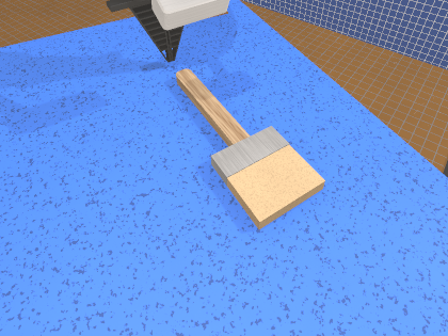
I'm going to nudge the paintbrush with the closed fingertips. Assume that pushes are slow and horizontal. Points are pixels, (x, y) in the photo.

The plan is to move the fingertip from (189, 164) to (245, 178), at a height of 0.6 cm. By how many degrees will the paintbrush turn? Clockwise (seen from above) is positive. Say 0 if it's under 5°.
-10
